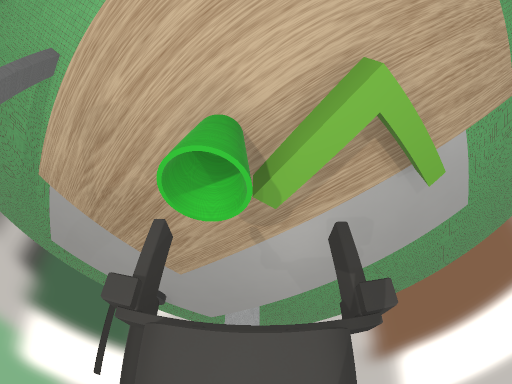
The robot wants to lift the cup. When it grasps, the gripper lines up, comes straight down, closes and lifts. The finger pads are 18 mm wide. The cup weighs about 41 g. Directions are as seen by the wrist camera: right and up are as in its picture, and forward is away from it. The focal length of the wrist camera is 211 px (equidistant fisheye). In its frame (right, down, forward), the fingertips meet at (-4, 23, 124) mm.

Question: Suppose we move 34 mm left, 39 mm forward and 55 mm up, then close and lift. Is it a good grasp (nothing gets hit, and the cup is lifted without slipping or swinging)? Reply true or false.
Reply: true

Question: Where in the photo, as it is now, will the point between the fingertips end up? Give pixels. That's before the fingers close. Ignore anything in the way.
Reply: (208, 151)
